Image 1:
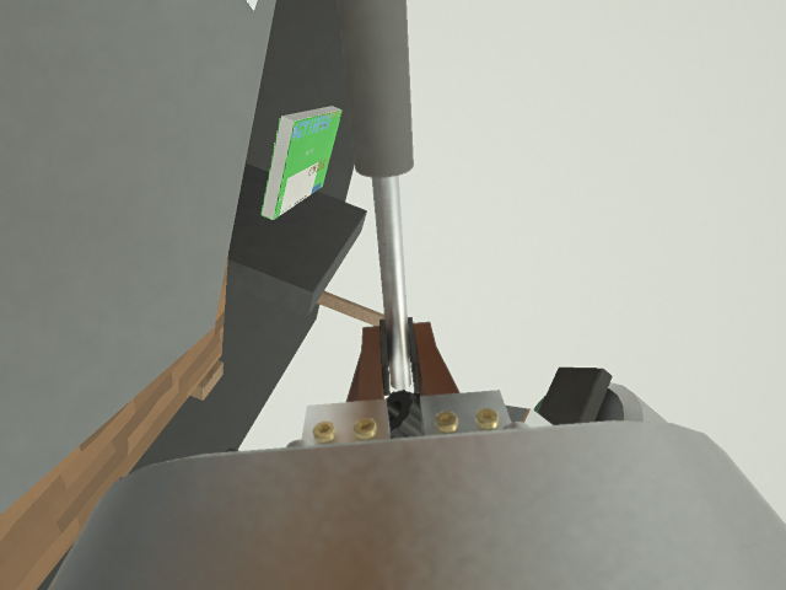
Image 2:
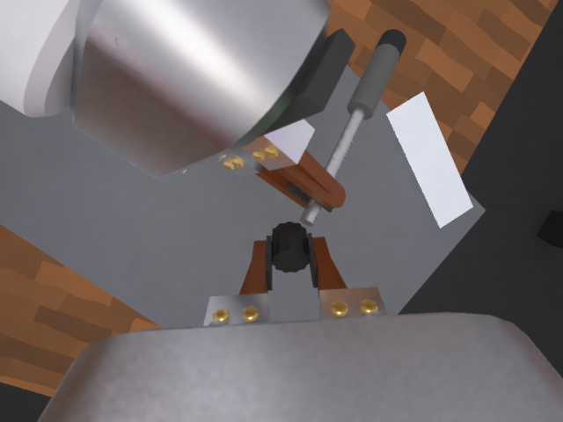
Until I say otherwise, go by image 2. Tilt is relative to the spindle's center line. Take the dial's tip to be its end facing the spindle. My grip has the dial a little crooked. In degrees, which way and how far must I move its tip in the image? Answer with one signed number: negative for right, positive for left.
-22°

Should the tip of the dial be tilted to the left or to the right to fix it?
The tip should be tilted to the right.

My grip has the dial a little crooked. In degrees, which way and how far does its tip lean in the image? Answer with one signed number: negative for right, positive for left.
22°

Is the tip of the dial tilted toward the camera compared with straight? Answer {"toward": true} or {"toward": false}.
{"toward": false}

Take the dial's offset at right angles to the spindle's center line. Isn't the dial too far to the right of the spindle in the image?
No

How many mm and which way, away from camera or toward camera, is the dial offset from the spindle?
1 mm away from the camera.

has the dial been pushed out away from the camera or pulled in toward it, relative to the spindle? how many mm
pushed out away from the camera, 1 mm
